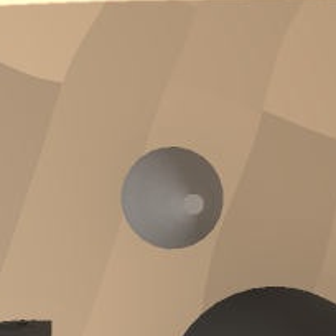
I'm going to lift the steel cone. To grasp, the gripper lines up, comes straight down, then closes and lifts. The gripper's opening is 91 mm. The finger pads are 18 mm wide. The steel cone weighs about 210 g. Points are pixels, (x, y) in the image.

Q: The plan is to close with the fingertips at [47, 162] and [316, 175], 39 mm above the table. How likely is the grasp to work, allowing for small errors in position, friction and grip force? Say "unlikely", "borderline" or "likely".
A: borderline
